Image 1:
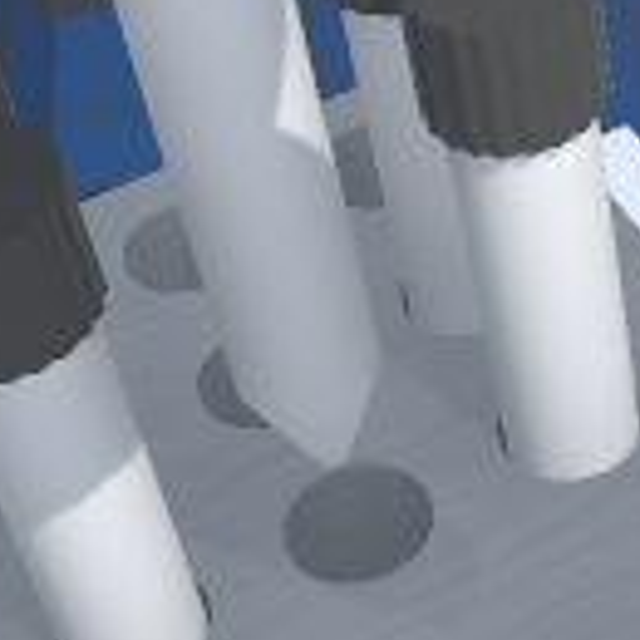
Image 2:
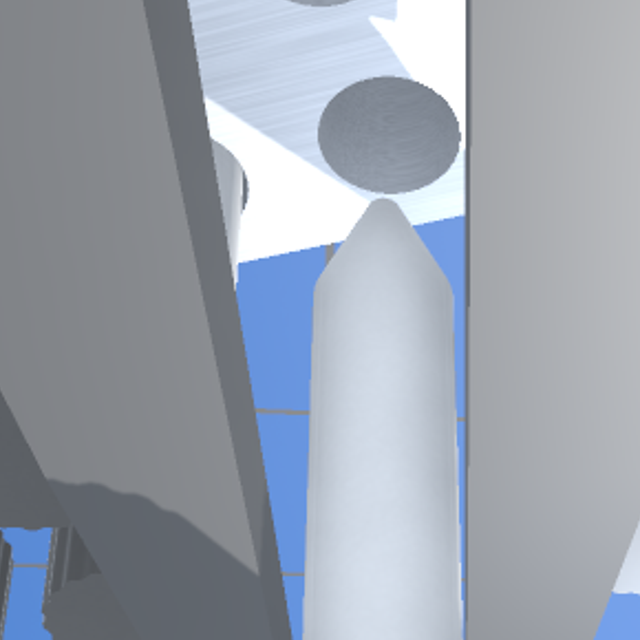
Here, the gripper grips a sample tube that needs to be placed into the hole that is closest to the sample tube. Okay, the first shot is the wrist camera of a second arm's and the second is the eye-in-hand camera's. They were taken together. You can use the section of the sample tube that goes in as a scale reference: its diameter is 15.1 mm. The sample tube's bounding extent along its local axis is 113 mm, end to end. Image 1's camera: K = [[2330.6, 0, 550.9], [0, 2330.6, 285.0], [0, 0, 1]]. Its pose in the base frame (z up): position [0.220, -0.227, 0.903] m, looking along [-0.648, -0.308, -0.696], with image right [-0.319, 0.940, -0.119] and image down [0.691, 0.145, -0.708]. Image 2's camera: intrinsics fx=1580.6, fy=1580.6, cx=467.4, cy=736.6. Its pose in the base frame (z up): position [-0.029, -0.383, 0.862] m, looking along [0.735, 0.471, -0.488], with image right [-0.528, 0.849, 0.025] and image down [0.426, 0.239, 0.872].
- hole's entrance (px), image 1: (358, 522)
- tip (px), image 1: (332, 453)
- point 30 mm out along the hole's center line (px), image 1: (304, 330)
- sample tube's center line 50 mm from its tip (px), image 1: (229, 86)
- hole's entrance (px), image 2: (389, 137)
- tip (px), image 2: (383, 211)
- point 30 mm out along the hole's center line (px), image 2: (389, 330)
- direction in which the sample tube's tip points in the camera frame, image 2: [-0.03, -0.87, 0.49]
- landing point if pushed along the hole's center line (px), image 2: (383, 138)
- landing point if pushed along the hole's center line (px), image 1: (352, 525)
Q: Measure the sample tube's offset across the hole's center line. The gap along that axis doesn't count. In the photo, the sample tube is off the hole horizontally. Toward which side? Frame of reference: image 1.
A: The left side
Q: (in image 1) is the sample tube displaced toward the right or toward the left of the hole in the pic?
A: toward the left
